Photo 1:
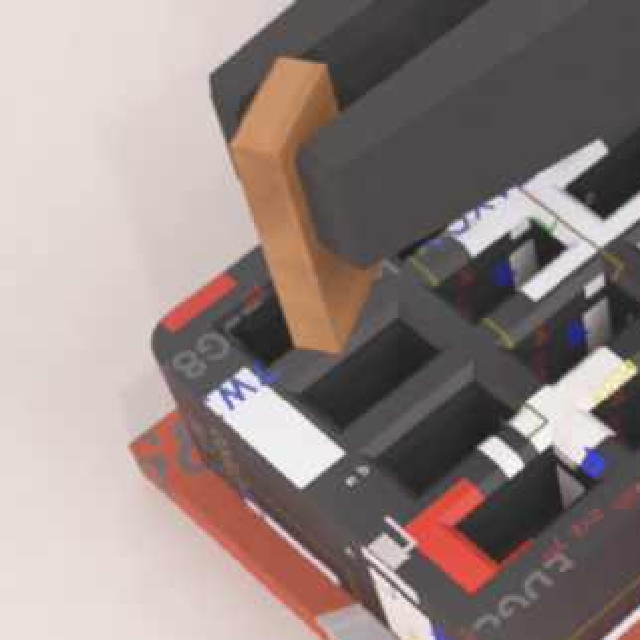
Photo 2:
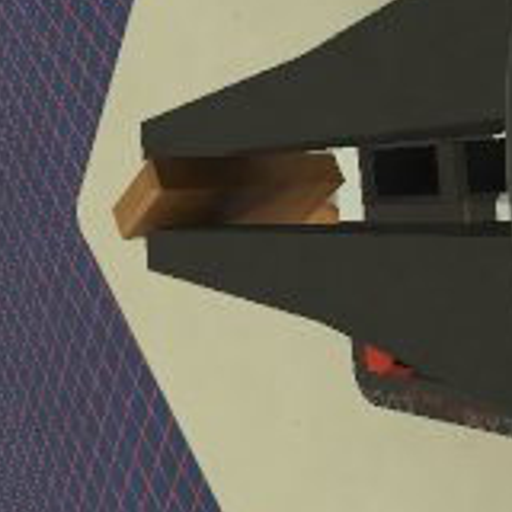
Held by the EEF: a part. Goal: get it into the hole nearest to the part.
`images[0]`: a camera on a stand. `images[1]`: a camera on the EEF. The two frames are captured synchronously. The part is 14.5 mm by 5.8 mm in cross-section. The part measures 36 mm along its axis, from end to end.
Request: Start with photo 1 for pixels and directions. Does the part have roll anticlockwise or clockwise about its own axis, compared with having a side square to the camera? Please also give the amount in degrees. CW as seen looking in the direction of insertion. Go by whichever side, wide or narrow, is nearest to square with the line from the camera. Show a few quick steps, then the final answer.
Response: Across its tip, its midline runs from (325, 308) to (354, 313)
Square to the camera, that would run from (324, 315) to (355, 307)
So it's rolled about 33° clockwise
Final answer: 33° clockwise
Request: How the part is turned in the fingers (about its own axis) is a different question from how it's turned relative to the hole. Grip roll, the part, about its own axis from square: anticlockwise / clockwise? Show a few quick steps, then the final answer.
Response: Across its tip, its midline runs from (325, 308) to (354, 313)
Square in the fingers, that would run from (330, 303) to (350, 319)
So it's rolled about 29° anticlockwise
Final answer: Anticlockwise
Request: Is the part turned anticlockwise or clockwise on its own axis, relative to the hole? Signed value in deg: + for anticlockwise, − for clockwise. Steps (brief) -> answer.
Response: Across its tip, its midline runs from (325, 308) to (354, 313)
Matched to the hole, that would run from (330, 303) to (350, 319)
So it's rolled about 29° anticlockwise
Final answer: 29
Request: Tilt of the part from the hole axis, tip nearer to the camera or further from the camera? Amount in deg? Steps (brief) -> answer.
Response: Tip at (340, 311)
30 mm back along its center line: (287, 135)
If it were straight, that would be at (287, 147)
The difference has a component of 11.7 px further from the camera
At about 6.64 px/mm, that's 11.7 / 6.64 = 1.8 mm
Its back end leans asin(1.8 / 30) = 3° that way, so its tip points nearer to the camera
Final answer: 3° nearer
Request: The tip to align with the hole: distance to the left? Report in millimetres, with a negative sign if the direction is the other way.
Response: -1.3
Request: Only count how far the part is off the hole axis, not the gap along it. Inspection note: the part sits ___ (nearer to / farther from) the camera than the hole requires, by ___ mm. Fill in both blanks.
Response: Nearer to, 2.4 mm
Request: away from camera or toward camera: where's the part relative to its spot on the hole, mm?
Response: toward camera, 2.4 mm
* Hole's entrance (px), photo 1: (368, 365)
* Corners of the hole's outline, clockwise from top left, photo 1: (296, 387), (396, 309), (439, 344), (339, 424)
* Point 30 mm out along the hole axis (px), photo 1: (321, 216)
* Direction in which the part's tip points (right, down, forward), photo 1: [0.02, 0.55, 0.83]
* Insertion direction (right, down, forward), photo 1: [0.02, 0.50, 0.87]
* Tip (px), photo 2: (320, 189)
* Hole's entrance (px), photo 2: (399, 172)
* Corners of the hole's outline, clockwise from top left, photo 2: (365, 150), (430, 144), (435, 196), (370, 198)
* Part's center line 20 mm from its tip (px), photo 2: (219, 194)
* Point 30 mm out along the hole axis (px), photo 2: (251, 187)
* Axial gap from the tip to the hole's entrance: 15.2 mm
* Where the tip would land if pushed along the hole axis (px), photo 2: (391, 181)
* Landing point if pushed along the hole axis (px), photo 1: (363, 382)
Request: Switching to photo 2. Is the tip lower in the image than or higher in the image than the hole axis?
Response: Lower
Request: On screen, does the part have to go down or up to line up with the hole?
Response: Up
